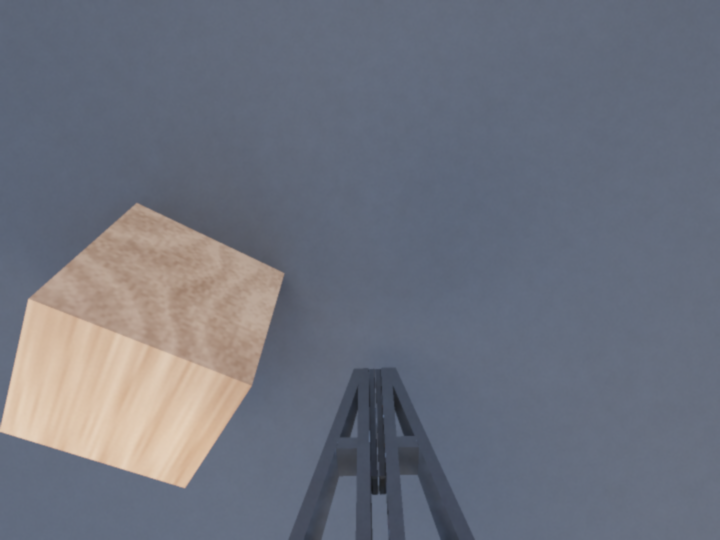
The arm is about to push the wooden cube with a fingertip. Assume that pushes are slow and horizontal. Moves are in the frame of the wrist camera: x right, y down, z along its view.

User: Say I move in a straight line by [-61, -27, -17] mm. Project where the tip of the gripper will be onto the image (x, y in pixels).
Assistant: [157, 293]

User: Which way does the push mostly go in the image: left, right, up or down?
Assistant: left

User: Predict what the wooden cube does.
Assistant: It slides, and turns counterclockwise by about 50° (seen from above).

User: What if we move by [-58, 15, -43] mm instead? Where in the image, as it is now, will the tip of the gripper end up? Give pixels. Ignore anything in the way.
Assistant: [111, 498]

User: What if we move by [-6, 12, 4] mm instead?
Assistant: [356, 409]

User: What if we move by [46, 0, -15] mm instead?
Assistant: [541, 390]

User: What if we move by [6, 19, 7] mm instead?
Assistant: [393, 427]

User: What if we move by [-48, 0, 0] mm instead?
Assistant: [222, 376]

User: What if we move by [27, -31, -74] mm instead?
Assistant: [585, 288]
